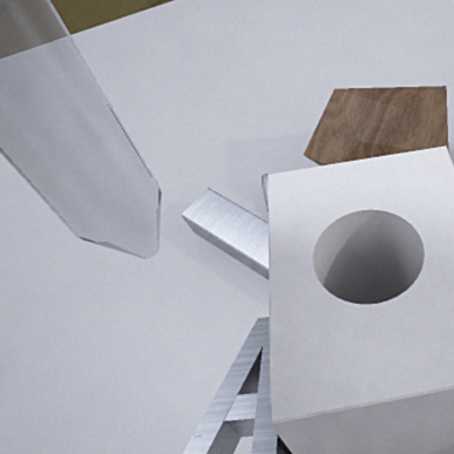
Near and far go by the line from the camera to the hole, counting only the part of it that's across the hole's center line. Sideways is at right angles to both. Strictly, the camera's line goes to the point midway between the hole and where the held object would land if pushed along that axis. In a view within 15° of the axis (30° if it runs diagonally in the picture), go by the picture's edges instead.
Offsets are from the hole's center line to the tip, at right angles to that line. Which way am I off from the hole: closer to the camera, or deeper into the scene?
Deeper into the scene.
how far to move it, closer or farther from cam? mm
closer, 14.8 mm
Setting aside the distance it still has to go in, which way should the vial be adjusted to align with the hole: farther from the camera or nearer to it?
Nearer
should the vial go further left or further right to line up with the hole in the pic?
further right
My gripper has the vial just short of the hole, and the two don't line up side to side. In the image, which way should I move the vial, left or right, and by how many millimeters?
Right, 24.4 mm
